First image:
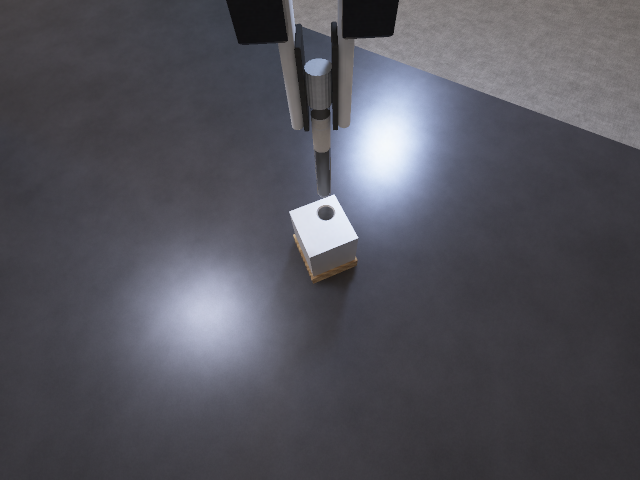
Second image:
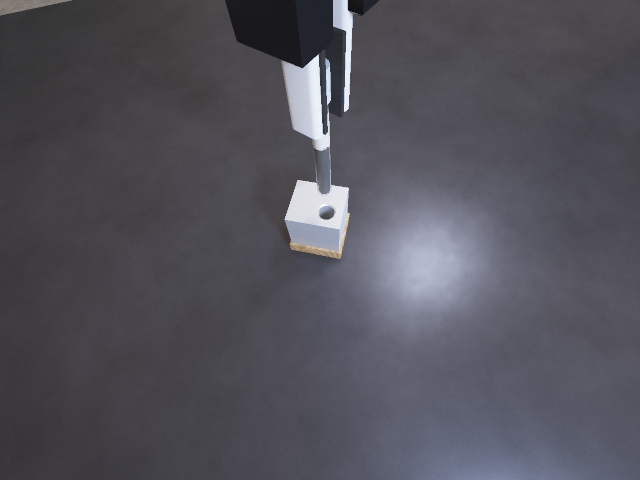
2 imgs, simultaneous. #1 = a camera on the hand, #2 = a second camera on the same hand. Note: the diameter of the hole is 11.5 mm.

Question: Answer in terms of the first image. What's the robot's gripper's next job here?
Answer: It's lined up and straight, so push it straight in.
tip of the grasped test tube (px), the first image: (324, 192)
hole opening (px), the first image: (325, 212)
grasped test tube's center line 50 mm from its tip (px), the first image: (321, 129)
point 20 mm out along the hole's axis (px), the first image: (325, 195)
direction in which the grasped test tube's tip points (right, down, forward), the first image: [0.04, 0.45, 0.89]
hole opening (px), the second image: (326, 211)
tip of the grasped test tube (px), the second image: (324, 190)
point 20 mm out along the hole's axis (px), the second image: (325, 195)
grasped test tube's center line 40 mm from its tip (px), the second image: (321, 143)
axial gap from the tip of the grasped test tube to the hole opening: 24.2 mm
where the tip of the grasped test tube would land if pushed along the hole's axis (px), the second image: (325, 211)
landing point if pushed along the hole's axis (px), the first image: (325, 213)

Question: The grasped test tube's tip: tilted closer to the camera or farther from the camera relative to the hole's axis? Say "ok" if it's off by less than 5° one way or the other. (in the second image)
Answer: ok
